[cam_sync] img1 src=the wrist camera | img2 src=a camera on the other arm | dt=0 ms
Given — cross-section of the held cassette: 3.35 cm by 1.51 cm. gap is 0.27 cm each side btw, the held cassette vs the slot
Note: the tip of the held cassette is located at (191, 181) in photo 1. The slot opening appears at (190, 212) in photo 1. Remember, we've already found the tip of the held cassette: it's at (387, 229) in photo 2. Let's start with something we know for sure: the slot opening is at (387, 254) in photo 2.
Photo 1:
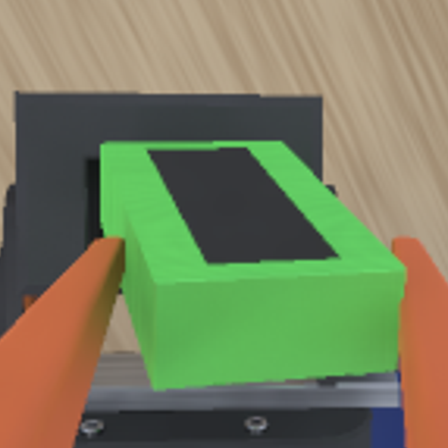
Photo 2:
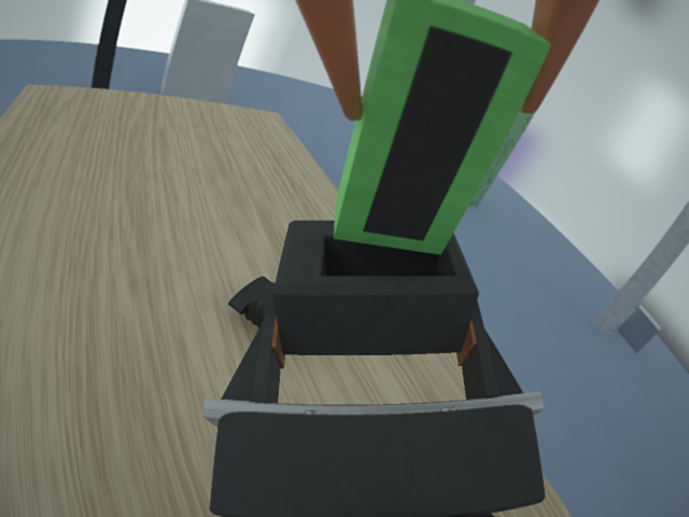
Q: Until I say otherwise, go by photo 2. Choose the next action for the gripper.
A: Swing the held cassette's tail end 13° to the left and 13° away from the viewer, pivoting on its tip. Shift the held cassette 6.2 mm toward the viewer. Then slide it straight in.
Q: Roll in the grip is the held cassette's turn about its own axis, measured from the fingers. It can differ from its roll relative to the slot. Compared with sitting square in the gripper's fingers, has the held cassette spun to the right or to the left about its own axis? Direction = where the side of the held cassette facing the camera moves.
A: left
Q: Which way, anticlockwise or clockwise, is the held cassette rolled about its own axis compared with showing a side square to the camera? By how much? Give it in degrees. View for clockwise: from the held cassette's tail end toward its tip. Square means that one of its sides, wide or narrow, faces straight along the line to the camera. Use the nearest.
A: anticlockwise, 18°
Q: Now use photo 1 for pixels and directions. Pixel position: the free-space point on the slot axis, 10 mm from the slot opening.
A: (188, 215)
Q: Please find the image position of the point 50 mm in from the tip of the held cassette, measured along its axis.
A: (249, 275)
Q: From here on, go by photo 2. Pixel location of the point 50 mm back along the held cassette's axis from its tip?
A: (443, 84)
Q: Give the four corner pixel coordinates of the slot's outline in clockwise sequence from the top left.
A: (324, 235), (441, 236), (456, 274), (321, 275)
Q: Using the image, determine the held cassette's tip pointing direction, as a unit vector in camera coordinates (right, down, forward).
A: [-0.19, 0.63, 0.75]
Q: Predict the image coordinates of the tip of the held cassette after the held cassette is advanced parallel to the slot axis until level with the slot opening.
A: (386, 242)
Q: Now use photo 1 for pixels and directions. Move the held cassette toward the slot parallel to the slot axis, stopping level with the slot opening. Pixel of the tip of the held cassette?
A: (192, 180)
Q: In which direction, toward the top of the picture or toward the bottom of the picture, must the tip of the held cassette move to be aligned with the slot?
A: down
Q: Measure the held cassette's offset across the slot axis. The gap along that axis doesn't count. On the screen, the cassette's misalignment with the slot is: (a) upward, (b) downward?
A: (a) upward
